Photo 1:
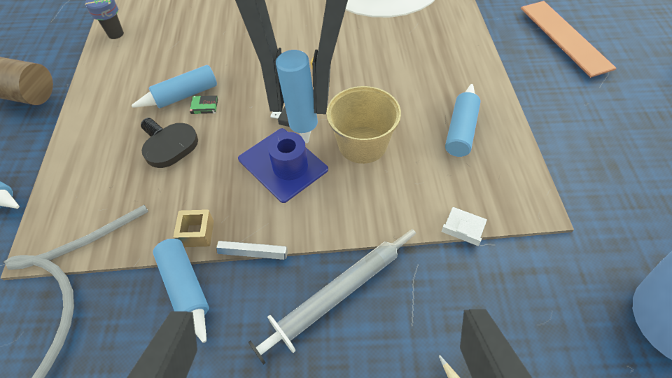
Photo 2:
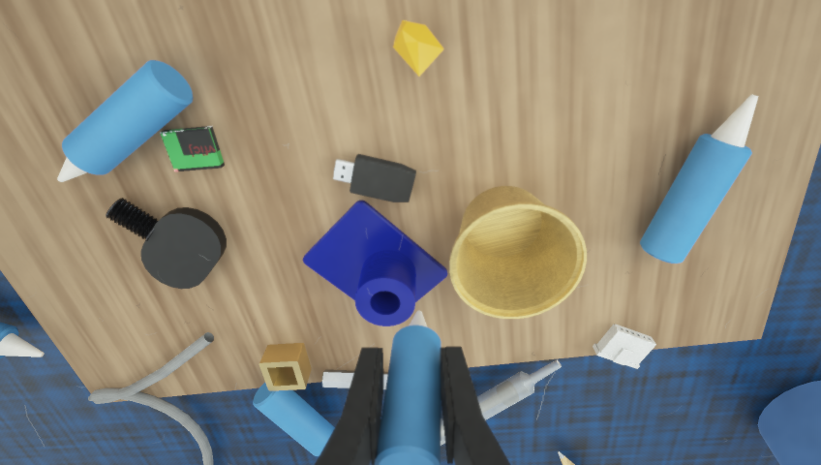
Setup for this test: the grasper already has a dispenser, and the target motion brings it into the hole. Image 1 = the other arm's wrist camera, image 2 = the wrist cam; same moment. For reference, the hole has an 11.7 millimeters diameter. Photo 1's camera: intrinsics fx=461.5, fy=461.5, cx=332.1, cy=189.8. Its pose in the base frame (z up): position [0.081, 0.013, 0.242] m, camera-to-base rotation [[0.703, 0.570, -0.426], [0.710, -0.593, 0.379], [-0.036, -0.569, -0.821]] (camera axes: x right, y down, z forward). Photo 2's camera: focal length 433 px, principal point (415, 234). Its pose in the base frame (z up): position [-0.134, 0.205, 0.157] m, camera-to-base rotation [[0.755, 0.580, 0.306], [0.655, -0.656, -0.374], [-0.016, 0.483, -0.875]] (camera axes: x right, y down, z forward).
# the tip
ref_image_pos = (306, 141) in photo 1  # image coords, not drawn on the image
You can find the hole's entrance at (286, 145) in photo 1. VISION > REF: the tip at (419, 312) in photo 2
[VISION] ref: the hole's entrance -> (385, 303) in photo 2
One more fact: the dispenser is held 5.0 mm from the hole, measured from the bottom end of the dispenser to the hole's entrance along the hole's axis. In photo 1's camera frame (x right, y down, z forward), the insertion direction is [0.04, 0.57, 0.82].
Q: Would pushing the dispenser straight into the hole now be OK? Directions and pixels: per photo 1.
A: No. Swing the dispenser's tail end 2 degrees right, pivoting on its tip. Shift the dispenser 13 mm left and 4 mm away from the camera. Then guide it straight in.

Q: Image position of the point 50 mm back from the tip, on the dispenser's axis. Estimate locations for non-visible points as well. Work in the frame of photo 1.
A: (295, 78)

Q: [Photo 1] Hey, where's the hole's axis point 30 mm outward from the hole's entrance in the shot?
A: (280, 111)

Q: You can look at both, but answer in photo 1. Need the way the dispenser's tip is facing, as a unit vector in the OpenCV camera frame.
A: [0.08, 0.58, 0.81]

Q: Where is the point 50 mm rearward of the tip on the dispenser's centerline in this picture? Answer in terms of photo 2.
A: (410, 427)

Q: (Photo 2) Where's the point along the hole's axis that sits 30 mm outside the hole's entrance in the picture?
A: (378, 360)

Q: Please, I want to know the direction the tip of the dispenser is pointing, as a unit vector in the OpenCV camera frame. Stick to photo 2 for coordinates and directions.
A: [0.06, -0.48, 0.88]

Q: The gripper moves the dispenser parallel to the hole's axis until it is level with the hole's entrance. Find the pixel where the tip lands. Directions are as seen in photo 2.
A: (419, 304)

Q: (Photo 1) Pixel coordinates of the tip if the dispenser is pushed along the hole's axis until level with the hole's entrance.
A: (307, 147)

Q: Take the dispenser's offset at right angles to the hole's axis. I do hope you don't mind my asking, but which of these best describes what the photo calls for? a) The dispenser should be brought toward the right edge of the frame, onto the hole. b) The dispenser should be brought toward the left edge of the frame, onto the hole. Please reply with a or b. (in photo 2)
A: b
